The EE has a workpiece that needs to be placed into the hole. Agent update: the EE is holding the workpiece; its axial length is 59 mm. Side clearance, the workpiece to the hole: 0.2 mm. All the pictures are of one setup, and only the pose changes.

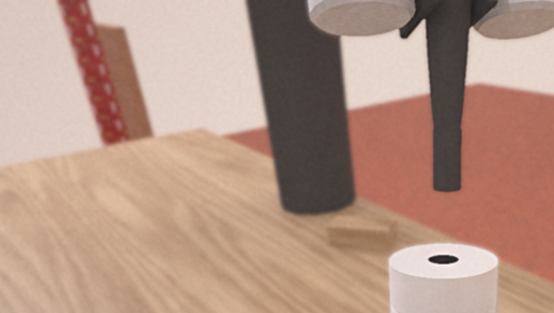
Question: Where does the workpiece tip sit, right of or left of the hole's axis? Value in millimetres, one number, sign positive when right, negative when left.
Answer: 0.5
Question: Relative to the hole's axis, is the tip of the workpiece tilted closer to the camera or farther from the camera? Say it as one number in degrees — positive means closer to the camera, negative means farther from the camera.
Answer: 0
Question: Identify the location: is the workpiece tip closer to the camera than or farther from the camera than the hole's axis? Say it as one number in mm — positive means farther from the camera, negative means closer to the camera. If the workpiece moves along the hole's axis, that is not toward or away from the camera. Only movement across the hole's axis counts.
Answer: 1.0

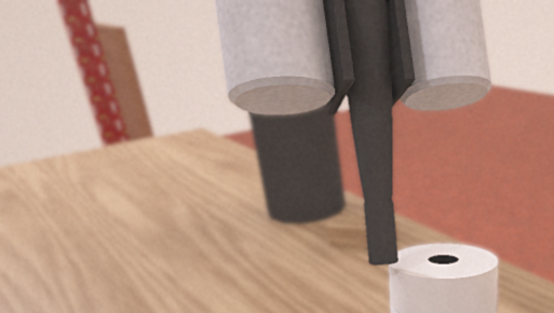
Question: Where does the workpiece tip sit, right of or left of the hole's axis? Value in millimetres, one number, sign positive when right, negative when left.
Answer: -8.0
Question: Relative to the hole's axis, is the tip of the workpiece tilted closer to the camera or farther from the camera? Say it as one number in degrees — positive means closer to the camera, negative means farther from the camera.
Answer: 10
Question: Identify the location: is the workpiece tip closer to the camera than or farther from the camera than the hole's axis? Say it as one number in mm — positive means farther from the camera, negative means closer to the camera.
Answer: -4.2

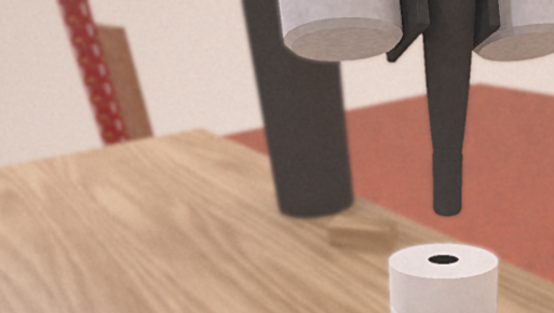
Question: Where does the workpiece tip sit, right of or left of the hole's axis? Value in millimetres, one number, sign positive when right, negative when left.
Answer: 0.5
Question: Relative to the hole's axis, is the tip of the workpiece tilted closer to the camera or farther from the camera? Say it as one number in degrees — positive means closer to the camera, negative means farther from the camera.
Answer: -17
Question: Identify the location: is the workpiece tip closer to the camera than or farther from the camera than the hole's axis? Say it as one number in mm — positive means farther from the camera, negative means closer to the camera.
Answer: -1.1

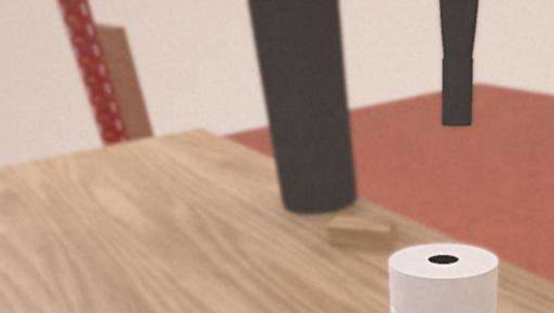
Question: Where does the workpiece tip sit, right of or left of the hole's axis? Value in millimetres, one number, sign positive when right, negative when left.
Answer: 1.7
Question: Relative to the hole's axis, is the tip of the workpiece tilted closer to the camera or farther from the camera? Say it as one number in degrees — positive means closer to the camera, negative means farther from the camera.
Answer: 0
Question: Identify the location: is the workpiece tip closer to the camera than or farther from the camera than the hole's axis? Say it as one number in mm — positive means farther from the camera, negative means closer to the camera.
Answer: -1.2

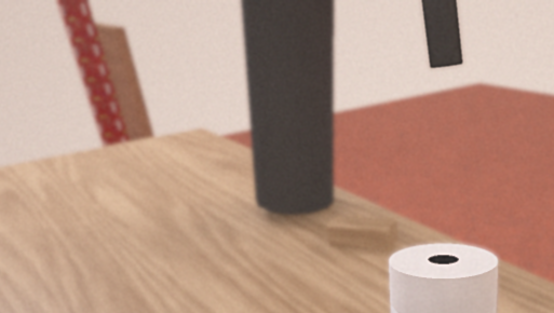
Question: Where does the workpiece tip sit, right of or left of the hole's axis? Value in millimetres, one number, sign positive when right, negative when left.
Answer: 0.4
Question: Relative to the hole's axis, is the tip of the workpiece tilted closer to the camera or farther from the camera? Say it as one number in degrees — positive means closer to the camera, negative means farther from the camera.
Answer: -3
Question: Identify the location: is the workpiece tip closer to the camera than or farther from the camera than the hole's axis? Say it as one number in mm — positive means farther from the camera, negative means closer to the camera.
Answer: -5.9

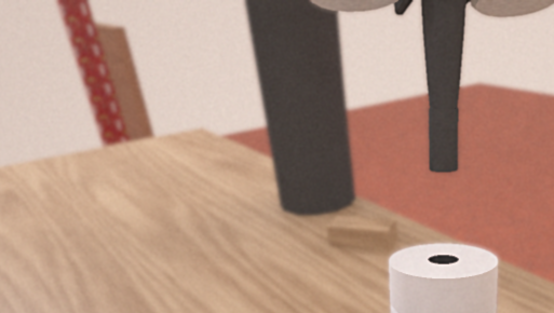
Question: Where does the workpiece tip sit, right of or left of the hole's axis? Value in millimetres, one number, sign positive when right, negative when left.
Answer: 0.0
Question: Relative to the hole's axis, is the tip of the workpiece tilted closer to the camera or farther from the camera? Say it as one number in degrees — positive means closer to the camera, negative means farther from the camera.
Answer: 0
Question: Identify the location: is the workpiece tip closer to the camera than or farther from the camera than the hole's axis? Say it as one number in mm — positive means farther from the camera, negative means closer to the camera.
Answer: 0.0

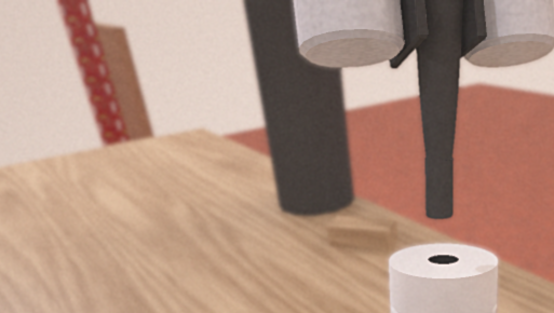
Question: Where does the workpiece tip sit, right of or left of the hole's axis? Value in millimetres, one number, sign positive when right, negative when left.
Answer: -0.5
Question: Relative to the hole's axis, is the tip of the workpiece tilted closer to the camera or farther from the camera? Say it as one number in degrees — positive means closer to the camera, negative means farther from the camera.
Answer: -2
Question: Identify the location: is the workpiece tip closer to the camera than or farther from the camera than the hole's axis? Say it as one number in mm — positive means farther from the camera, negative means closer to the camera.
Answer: 1.2

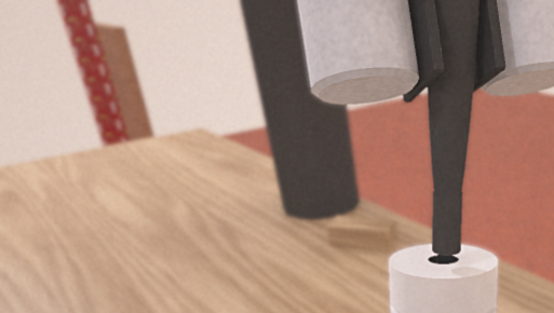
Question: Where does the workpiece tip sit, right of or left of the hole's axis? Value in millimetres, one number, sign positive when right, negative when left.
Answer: 0.4
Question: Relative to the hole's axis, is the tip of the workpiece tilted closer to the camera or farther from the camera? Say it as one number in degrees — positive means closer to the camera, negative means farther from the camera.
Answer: -2
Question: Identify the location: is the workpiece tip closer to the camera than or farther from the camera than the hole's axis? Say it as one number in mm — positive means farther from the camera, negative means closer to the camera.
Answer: -2.9
